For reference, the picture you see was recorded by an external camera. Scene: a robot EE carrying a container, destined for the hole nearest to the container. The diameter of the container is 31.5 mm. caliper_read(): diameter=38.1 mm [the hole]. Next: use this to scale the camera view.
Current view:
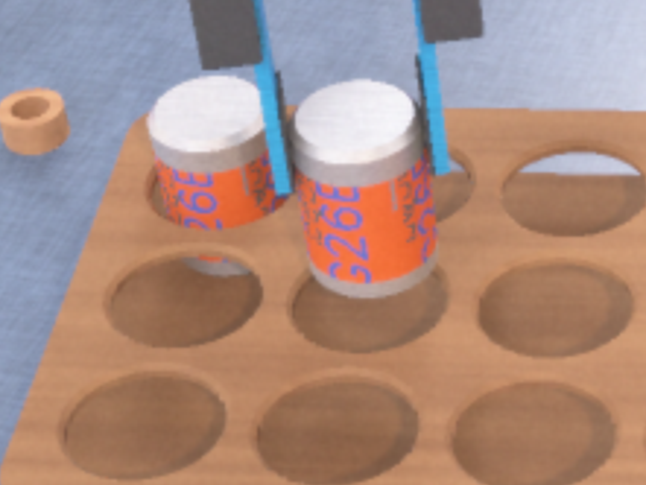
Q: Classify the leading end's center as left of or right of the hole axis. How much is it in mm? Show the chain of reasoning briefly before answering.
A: Leading end at (375, 262), hole at (368, 298)
Gap along the axis ≈ 6.7 mm
Pushed straight in, it lands at (378, 283)
Its miss has a component of 11.7 px right
Scale that way ≈ 4.08 px/mm
Offset = 11.7 / 4.08 = 2.9 mm
Answer: right, 2.9 mm
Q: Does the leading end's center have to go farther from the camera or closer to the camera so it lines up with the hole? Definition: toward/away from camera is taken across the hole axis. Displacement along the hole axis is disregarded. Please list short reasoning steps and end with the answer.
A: Leading end at (375, 262), hole at (368, 298)
Gap along the axis ≈ 6.7 mm
Pushed straight in, it lands at (378, 283)
Its miss has a component of 13.0 px farther from the camera
Scale that way ≈ 2.58 px/mm
Offset = 13.0 / 2.58 = 5.0 mm
Answer: closer
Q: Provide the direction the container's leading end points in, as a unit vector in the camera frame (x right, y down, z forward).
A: [0.04, 0.68, 0.73]
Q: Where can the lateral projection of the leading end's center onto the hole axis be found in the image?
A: (365, 276)
